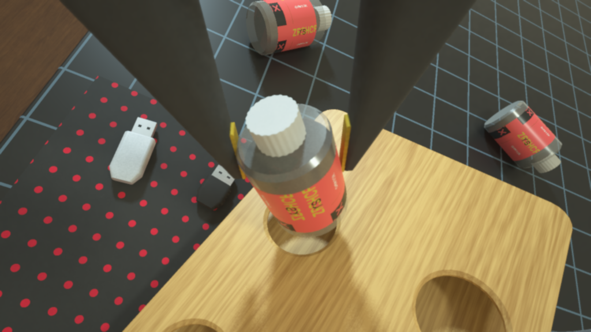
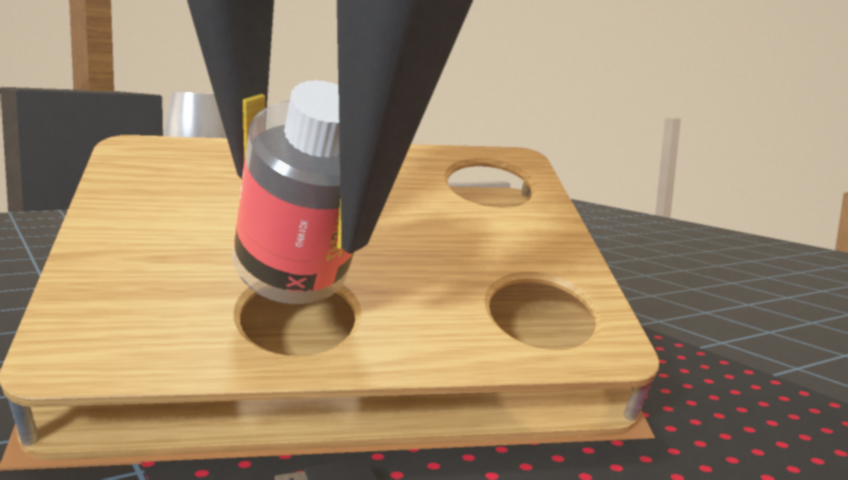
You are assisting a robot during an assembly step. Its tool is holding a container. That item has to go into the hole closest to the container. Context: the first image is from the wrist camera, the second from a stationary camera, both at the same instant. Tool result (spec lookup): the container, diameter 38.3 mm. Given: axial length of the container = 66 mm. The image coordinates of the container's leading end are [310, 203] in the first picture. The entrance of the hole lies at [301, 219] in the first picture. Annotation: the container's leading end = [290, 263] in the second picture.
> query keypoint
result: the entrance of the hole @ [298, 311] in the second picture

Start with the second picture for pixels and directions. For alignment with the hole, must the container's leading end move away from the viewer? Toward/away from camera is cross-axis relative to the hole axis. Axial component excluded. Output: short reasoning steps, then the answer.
The second picture: leading end at [290, 263], hole at [298, 311]
The first picture: leading end at [310, 203], hole at [301, 219]
Let g be the gap along the axis, d the offset away from the second picture's camera, and s the offset to the right in the second picture
s ≈ -2.8 mm
In the second picture it looks 15.9 mm out along the axis: 0.75 g + 0.66 d = 15.9
In the first picture it looks 7.6 mm out along the axis: 0.45 g - 0.55 d - 0.71 s = 7.6
Solving: g = 17.5 mm, d = 4.2 mm
Answer: No
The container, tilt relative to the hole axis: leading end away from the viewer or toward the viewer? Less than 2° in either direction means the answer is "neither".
Away
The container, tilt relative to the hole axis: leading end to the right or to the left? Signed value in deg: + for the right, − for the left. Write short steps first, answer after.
Leading end at [290, 263]
50 mm back along its center line: [316, 146]
If it were straight, that would be at [292, 128]
The difference has a component of 23.5 px to the right
At about 3.48 px/mm, that's 23.5 / 3.48 = 6.8 mm
Its tail end leans asin(6.8 / 50) = 8° that way, so its leading end points to the left
Answer: -8
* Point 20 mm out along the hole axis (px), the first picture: [301, 201]
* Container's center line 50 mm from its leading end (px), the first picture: [284, 143]
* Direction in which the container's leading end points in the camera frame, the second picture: [-0.26, 0.69, 0.67]
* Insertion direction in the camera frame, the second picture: [-0.11, 0.81, 0.58]
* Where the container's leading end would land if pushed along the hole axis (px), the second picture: [290, 303]
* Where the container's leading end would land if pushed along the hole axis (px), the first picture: [310, 219]
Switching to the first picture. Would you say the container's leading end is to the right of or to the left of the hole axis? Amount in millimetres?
Right, 5.0 mm
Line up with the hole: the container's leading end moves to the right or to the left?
Left
